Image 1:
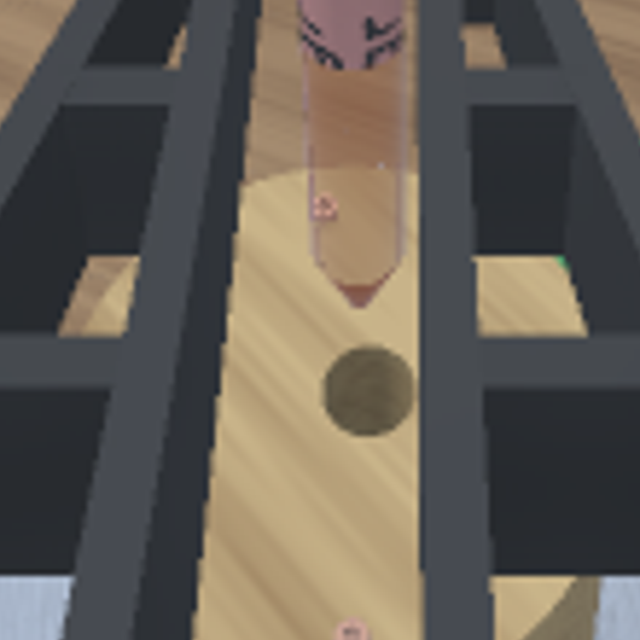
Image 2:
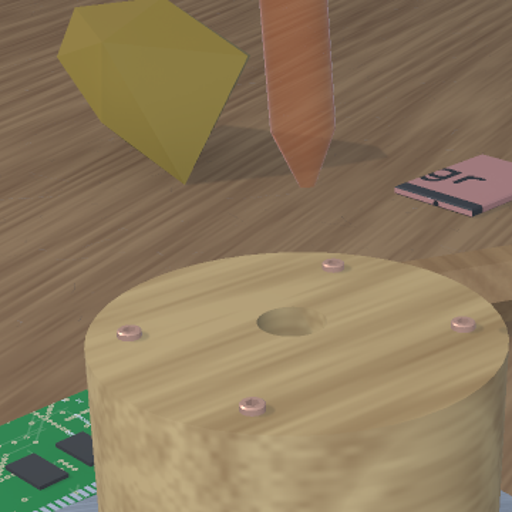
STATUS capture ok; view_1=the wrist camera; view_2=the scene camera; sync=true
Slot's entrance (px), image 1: (369, 390)
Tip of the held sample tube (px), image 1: (359, 298)
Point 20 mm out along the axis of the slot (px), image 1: (363, 303)
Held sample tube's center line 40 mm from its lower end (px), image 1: (353, 59)
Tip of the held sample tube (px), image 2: (307, 185)
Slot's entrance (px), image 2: (291, 321)
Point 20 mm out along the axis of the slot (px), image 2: (290, 216)
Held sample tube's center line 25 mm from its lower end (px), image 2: (296, 39)
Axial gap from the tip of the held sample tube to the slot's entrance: 26 mm
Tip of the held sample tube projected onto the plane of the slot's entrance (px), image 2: (308, 321)
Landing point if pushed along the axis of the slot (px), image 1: (367, 412)
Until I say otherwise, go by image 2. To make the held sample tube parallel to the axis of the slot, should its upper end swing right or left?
Right
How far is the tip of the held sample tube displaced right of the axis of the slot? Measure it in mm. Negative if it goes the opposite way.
3
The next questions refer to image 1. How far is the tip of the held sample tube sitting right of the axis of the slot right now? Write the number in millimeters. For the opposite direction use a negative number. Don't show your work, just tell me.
0
